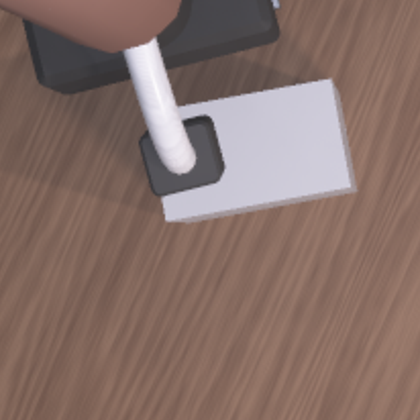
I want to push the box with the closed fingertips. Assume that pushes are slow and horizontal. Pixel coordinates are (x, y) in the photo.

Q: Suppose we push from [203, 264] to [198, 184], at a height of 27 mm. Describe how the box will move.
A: It slides, and turns clockwise by about 20° (seen from above).
